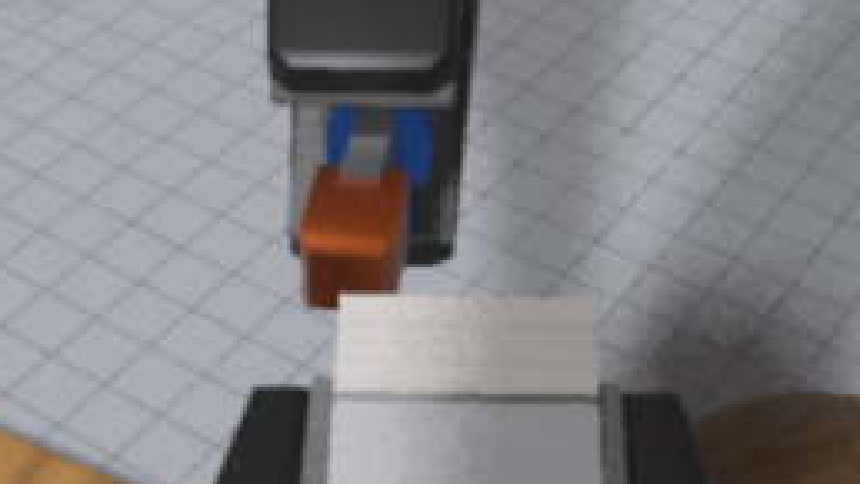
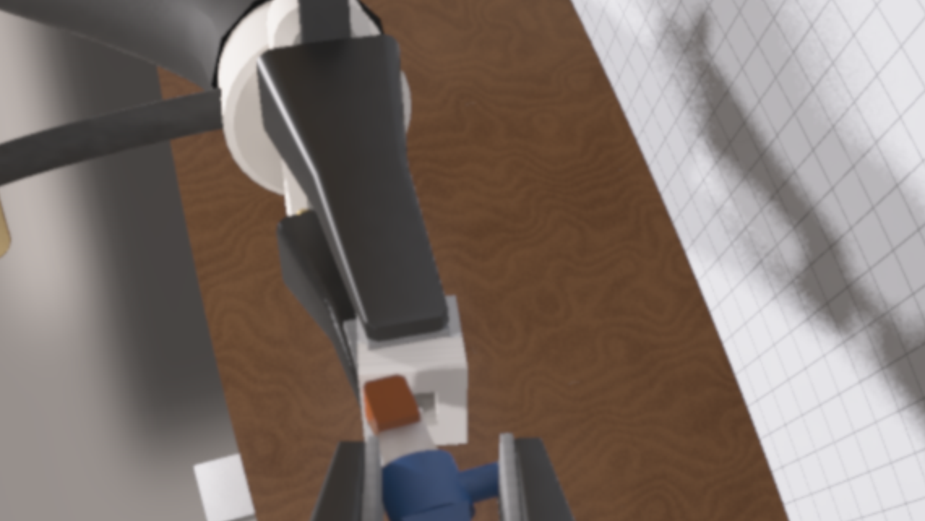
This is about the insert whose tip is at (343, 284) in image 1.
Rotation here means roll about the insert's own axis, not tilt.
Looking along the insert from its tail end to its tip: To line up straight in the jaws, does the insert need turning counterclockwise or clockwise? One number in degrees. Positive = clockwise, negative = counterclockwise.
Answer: -1
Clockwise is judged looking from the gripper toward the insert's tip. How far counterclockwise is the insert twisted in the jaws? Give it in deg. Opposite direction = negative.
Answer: -1
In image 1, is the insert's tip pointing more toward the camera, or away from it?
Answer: toward
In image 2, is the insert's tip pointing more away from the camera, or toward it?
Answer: away
